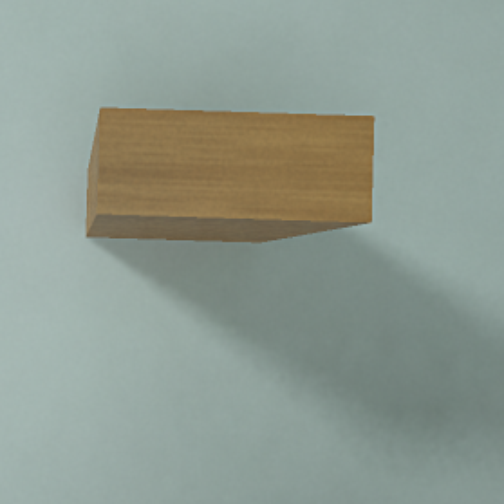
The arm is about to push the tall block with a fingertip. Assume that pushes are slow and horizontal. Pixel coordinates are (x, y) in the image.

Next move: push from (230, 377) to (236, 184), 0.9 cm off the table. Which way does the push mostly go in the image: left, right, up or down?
up

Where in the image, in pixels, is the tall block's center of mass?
(198, 190)

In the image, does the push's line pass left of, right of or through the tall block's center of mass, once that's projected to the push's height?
Right of it

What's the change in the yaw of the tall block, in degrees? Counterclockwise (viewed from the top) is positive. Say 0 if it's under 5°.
38
